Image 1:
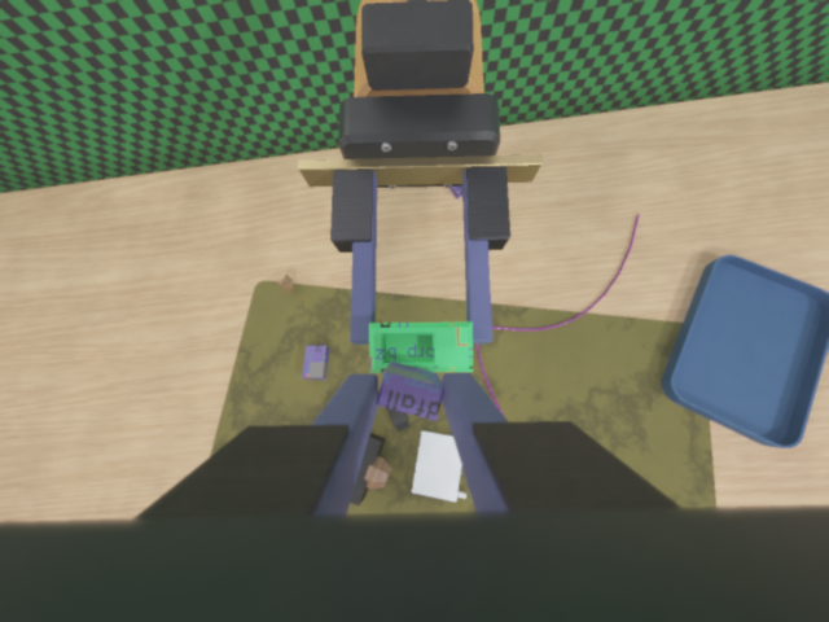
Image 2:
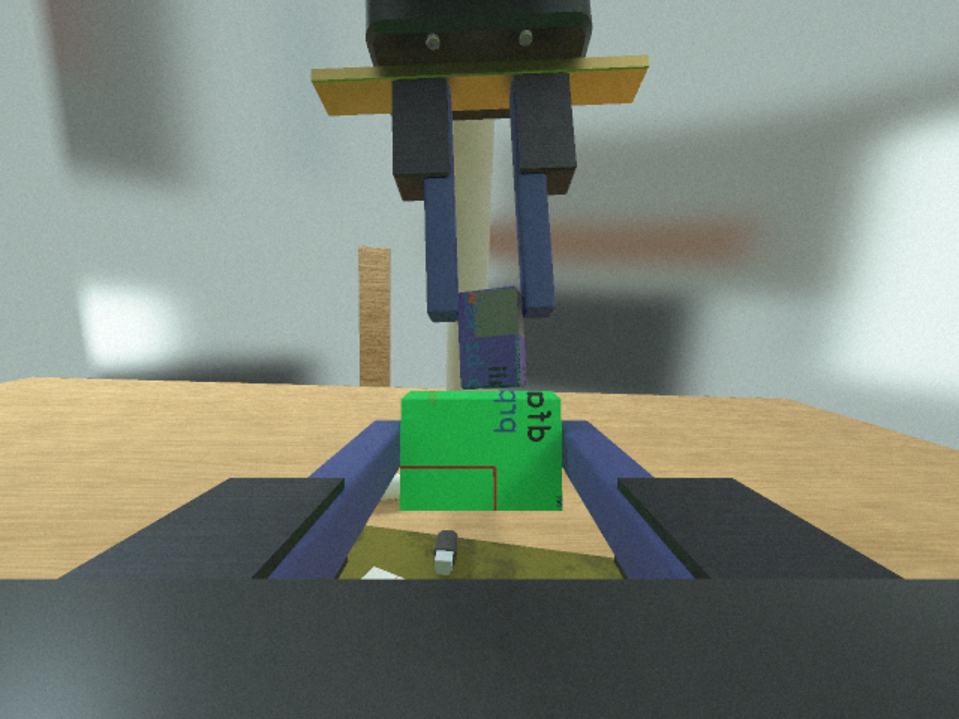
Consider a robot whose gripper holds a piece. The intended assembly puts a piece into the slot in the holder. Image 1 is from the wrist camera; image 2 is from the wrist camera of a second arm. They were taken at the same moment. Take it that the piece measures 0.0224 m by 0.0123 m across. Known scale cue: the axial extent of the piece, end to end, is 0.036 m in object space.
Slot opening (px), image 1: [408, 348]
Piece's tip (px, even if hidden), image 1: [410, 379]
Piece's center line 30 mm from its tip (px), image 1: [410, 392]
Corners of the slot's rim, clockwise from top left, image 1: [383, 335], [432, 334], [433, 362], [384, 362]
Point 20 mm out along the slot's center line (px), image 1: [406, 352]
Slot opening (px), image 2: [498, 390]
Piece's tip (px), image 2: [494, 388]
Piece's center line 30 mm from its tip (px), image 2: [490, 308]
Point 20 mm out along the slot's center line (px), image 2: [497, 331]
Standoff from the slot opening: 1 mm
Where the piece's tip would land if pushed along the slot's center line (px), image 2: [494, 391]
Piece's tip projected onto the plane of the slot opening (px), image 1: [410, 379]
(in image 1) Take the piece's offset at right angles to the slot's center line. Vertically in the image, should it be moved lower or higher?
Higher
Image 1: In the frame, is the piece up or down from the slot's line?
It's down from the line in the frame.
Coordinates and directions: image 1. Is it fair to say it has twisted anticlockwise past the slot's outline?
No
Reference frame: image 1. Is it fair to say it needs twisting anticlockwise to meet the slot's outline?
Yes
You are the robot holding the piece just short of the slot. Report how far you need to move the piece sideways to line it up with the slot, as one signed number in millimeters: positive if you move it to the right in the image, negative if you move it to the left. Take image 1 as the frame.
-1 mm
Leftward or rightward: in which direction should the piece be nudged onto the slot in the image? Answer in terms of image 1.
Leftward
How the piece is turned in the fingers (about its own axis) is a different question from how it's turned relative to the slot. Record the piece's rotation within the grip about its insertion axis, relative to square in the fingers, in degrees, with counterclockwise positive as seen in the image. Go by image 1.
-16°
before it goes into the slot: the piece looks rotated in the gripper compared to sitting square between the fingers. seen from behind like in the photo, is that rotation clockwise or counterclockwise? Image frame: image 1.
clockwise
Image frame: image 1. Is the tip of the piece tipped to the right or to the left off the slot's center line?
Left
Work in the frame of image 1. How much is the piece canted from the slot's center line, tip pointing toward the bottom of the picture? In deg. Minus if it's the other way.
0
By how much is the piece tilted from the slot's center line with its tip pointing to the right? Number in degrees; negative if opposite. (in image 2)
3
